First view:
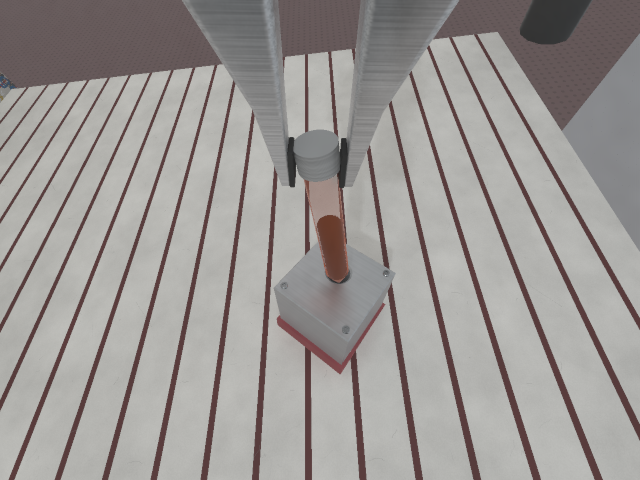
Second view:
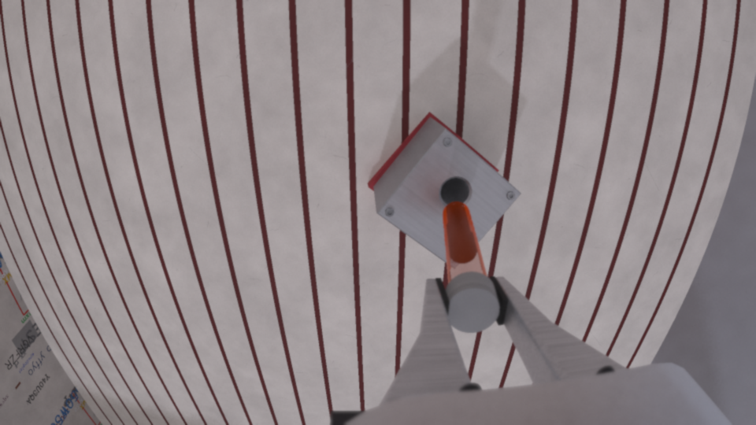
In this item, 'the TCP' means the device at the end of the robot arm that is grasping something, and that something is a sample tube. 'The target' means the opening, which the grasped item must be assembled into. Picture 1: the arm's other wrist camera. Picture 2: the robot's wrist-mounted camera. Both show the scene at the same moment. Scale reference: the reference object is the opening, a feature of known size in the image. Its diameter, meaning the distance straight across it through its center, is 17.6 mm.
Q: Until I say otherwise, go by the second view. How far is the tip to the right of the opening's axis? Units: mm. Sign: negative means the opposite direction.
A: -0.4
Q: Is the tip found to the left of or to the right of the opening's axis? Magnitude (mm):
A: Left, 0.4 mm
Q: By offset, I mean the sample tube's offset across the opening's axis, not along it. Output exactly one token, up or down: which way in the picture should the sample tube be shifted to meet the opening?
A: up
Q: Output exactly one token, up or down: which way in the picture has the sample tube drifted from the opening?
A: down
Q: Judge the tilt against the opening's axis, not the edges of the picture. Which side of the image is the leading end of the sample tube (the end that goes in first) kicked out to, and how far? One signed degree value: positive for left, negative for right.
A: -8.9°
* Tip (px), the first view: (338, 280)
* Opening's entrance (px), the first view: (338, 271)
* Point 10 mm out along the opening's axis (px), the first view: (339, 264)
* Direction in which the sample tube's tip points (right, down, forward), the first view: [0.14, 0.60, 0.79]
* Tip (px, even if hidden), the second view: (454, 206)
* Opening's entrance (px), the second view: (455, 192)
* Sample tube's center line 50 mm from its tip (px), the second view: (460, 240)
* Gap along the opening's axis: 1.8 mm
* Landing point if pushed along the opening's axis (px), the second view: (454, 205)
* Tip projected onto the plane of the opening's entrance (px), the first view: (338, 281)
